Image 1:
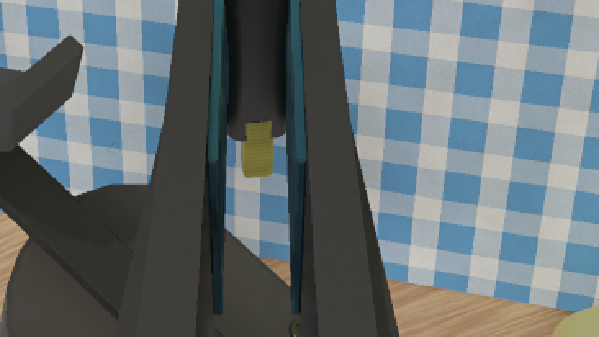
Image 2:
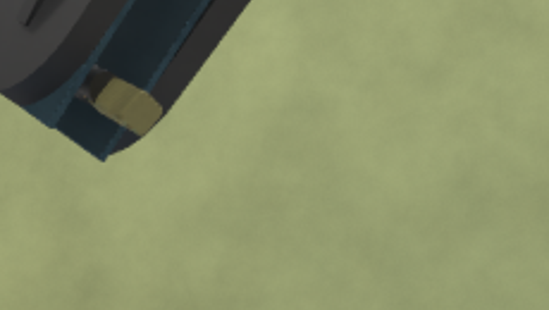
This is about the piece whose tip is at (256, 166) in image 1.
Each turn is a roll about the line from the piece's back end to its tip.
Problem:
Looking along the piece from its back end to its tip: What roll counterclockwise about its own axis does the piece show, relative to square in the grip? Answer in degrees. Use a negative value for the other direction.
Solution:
7

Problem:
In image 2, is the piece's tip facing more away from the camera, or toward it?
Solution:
Toward

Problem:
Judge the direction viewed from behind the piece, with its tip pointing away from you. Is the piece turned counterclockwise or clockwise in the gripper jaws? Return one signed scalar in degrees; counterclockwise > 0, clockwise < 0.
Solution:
7

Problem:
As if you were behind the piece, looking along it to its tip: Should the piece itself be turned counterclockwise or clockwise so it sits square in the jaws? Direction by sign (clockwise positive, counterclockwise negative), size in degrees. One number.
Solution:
7
